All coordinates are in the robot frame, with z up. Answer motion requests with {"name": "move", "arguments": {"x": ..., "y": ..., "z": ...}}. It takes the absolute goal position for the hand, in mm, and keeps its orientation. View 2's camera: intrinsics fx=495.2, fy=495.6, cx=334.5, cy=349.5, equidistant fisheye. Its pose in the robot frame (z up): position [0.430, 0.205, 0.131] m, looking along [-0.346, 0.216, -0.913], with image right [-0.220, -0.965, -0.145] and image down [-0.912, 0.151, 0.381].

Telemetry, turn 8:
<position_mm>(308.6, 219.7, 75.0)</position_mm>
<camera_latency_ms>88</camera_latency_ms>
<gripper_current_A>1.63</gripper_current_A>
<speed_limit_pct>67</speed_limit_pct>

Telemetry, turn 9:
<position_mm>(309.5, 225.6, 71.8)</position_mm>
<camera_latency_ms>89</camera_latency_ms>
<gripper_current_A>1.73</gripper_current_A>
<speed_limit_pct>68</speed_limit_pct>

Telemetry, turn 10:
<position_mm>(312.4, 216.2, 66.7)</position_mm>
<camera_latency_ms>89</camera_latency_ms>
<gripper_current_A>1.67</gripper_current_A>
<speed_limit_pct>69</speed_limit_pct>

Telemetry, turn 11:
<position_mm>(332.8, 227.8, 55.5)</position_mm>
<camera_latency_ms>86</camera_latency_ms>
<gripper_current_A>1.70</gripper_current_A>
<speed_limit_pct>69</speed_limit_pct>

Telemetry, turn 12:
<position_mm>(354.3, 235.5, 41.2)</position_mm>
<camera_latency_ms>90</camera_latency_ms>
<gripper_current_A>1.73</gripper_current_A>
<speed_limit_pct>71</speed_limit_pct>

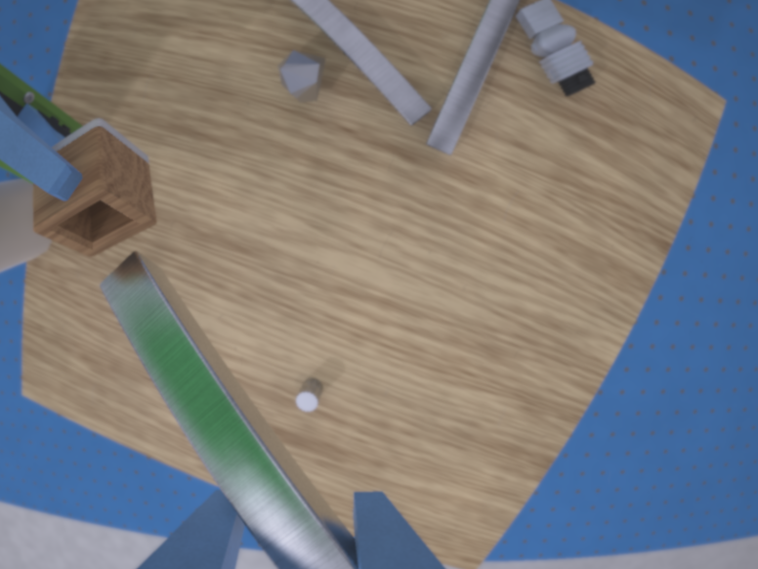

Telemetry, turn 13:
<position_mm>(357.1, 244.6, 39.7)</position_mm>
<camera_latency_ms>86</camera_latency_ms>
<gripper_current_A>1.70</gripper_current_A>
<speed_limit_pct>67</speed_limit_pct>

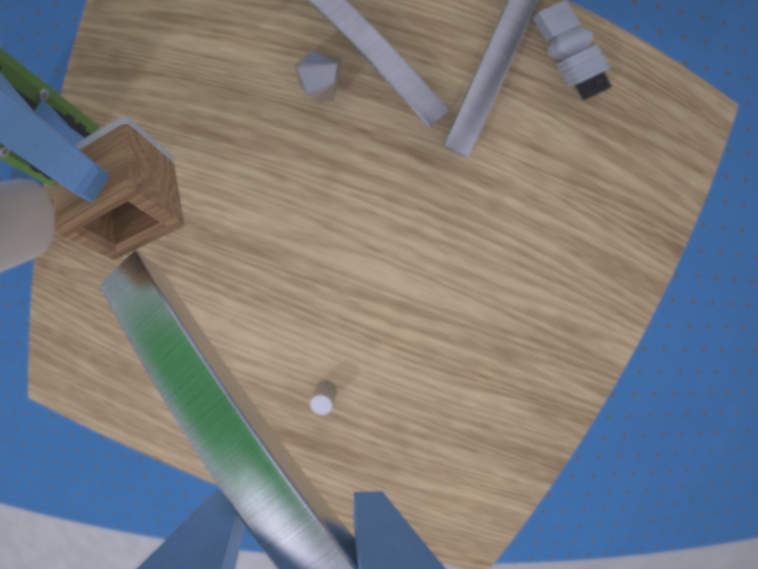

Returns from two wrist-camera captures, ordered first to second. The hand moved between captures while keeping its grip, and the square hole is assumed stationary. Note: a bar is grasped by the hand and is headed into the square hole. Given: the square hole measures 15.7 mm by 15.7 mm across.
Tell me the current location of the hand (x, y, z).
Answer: (357.1, 244.6, 39.7)

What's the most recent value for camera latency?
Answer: 86 ms

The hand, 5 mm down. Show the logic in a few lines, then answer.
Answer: Now at (357.1, 244.6, 39.7)
Move by (0.0, 0.0, -5.0)
x: 357.1 + 0.0 = 357.1
y: 244.6 + 0.0 = 244.6
z: 39.7 - 5.0 = 34.7
=> {"name": "move", "arguments": {"x": 357.1, "y": 244.6, "z": 34.7}}

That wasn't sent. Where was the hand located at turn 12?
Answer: (354.3, 235.5, 41.2)
